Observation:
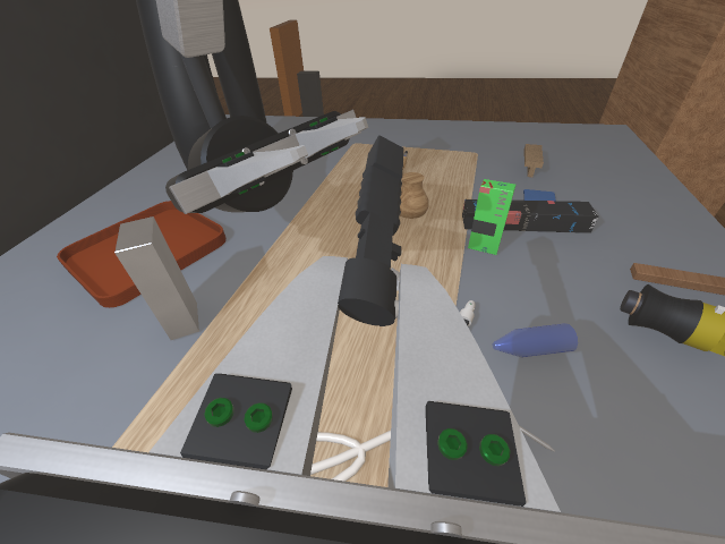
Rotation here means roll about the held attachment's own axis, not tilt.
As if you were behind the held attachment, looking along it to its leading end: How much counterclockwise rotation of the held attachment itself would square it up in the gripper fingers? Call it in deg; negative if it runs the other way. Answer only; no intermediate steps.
+23.9
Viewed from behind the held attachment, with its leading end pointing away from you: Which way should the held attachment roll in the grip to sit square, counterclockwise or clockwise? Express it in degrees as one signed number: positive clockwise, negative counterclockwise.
-23.9
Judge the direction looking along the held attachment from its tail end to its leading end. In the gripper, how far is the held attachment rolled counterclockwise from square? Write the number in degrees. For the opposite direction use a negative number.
-23.9
